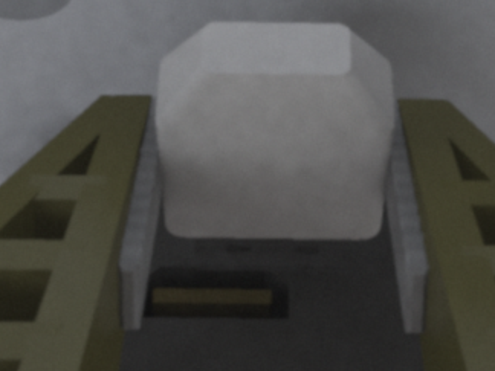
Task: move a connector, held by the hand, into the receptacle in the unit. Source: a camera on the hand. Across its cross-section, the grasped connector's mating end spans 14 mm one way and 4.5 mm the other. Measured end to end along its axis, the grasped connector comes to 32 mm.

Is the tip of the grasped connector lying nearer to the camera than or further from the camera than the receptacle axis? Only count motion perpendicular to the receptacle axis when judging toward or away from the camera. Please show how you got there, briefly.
Tip at (272, 249), receptacle at (211, 292)
Gap along the axis ≈ 4.4 mm
Pushed straight in, it lands at (271, 271)
Its miss has a component of 18.8 px further from the camera
Scale that way ≈ 9.98 px/mm
Offset = 18.8 / 9.98 = 1.9 mm
Answer: Further

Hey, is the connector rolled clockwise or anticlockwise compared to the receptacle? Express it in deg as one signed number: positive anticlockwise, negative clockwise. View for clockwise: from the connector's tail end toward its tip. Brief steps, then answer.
Across its tip, its midline runs from (197, 248) to (346, 250)
Matched to the receptacle, that would run from (197, 248) to (346, 250)
So it's rolled about 0°
Answer: 0

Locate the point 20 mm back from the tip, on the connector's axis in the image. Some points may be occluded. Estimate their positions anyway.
(274, 132)
